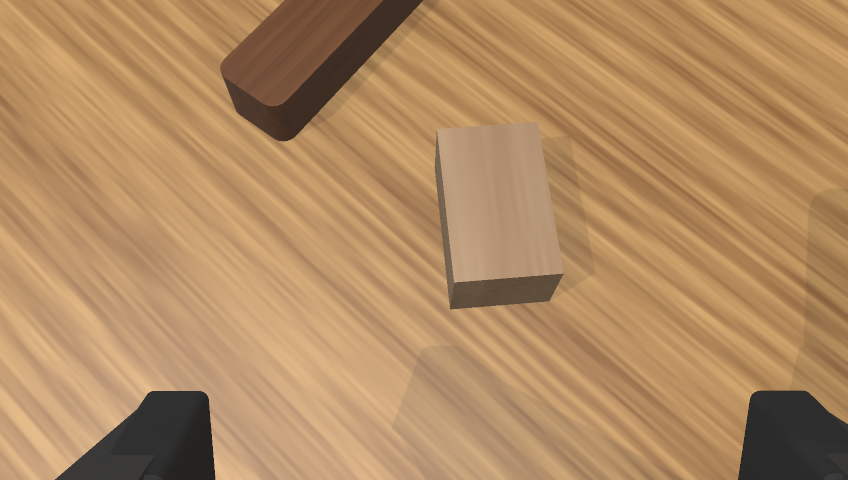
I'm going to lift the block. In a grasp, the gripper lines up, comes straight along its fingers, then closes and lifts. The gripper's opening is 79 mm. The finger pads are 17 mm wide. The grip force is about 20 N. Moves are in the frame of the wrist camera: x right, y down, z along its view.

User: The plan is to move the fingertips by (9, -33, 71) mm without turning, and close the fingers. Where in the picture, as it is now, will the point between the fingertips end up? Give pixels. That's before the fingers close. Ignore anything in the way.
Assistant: (494, 232)

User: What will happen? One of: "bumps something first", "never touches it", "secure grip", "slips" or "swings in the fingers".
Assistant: secure grip
